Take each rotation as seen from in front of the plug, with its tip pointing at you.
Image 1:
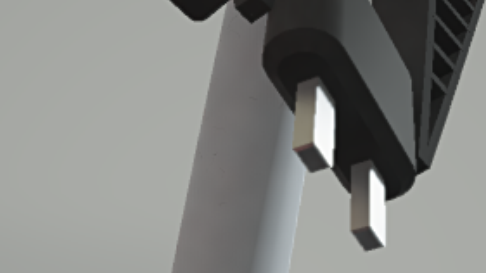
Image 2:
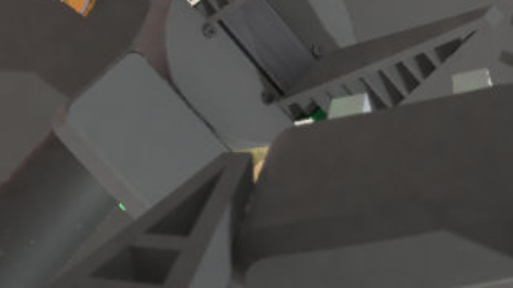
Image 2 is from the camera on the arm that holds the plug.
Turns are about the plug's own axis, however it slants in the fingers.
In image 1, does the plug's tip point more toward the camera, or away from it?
toward
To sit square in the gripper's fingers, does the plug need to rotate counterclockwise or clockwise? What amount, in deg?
counterclockwise, 13 deg
